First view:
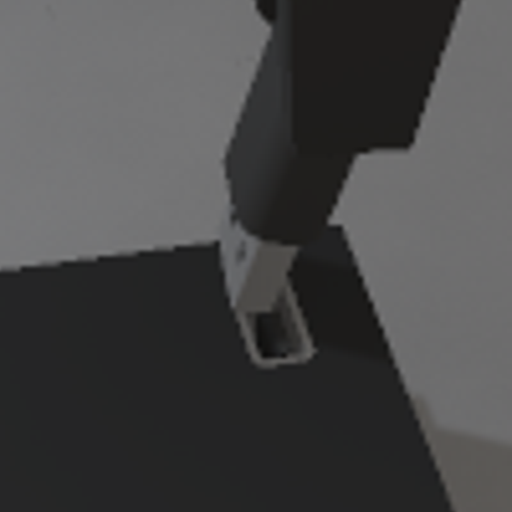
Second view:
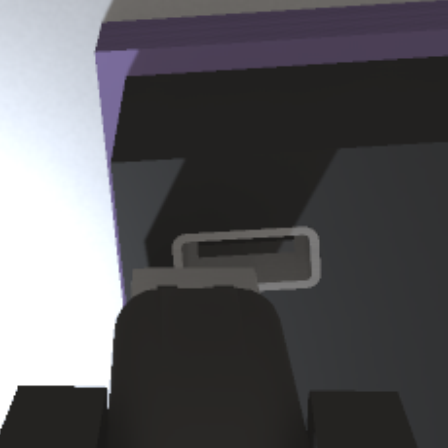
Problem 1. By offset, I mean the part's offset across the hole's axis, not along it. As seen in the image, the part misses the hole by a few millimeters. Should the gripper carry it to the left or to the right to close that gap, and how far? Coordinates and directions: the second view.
To the right, 5.2 mm

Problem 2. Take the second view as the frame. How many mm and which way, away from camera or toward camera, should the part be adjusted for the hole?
2.1 mm toward the camera.

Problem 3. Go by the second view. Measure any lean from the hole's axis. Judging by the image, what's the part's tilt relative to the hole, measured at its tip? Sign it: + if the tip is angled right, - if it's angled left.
-3°

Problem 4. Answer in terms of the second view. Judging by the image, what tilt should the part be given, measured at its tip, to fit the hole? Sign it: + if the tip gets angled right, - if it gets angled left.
3°

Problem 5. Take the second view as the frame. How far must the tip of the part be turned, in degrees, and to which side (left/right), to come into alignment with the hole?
3 degrees, right

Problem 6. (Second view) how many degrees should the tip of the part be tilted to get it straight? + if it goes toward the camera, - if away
+11°

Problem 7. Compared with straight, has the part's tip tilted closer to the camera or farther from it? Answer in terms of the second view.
Farther from the camera.

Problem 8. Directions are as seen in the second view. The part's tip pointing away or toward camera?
away

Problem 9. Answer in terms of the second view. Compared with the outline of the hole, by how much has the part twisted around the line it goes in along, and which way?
Clockwise, 5°.

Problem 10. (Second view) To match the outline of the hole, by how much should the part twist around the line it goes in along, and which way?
Anticlockwise, 5°.

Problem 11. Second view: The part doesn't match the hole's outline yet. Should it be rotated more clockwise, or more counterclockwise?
It should be rotated more counterclockwise.
